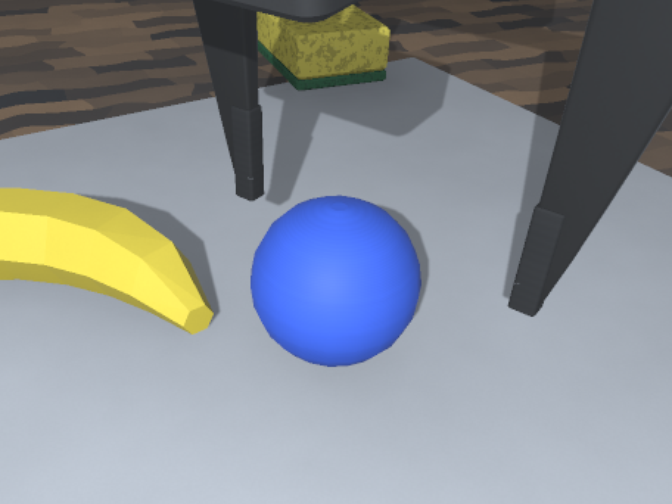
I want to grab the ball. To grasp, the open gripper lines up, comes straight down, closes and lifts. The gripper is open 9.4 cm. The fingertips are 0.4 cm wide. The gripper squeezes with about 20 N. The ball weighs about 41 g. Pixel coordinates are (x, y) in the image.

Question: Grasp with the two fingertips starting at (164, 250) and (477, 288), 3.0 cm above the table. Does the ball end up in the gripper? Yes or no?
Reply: Yes
